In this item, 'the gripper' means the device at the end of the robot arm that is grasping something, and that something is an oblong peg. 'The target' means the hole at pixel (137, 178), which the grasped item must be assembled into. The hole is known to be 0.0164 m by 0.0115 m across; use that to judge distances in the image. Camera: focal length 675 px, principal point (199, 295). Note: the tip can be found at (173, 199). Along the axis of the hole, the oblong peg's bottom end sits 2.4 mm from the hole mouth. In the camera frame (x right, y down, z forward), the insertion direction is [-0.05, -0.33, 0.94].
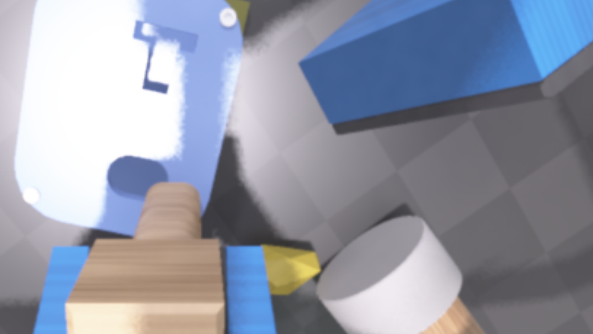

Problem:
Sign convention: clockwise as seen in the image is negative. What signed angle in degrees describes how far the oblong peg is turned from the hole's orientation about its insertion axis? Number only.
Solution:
13

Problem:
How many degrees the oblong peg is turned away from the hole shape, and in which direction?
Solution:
13° counterclockwise

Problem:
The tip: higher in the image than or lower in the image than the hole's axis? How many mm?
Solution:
Lower, 5 mm

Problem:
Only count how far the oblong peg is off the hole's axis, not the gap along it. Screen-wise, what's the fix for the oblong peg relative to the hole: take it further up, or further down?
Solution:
Take it further up on the screen.

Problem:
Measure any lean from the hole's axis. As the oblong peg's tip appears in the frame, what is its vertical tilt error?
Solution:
Tip tilted up

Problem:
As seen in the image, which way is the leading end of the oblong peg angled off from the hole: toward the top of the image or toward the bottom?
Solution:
top

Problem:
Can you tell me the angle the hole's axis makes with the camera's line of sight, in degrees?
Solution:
10°

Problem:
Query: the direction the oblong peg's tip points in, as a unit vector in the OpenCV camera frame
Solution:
[0.00, -0.37, 0.93]

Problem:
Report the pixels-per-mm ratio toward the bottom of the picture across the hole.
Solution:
3.8

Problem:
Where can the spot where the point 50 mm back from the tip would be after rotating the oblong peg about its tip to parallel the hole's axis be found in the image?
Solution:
(175, 250)

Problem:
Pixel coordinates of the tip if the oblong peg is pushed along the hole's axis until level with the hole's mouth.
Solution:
(173, 197)

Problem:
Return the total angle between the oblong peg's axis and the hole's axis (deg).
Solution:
4°
